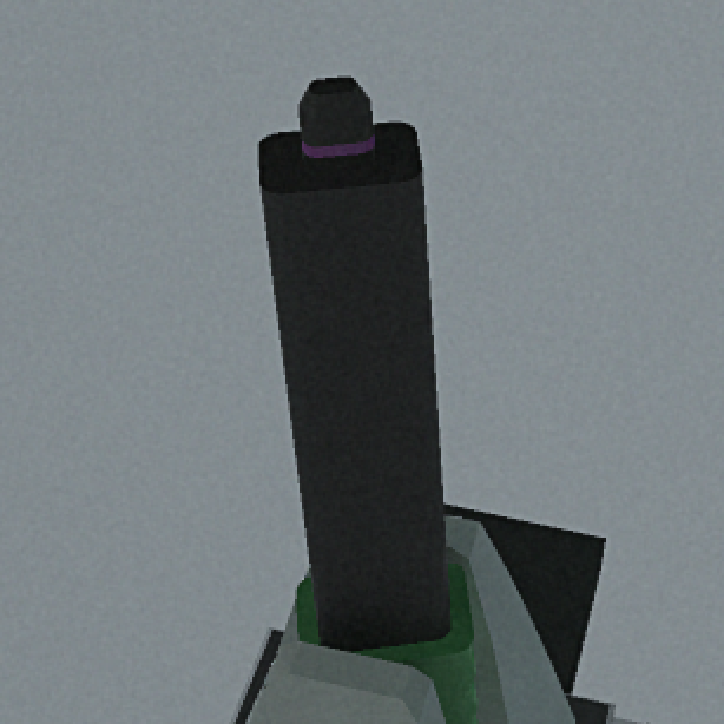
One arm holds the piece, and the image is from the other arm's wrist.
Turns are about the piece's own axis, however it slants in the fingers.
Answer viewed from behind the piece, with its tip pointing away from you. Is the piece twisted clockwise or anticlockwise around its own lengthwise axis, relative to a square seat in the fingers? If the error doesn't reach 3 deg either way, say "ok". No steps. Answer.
clockwise
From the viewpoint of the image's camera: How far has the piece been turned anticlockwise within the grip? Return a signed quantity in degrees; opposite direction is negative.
20
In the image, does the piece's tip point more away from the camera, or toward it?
toward
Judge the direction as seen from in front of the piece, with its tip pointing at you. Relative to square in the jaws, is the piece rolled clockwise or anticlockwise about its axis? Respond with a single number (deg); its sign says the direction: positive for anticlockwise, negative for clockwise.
20
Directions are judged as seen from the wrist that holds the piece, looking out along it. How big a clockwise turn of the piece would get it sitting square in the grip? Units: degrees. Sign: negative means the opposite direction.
-20
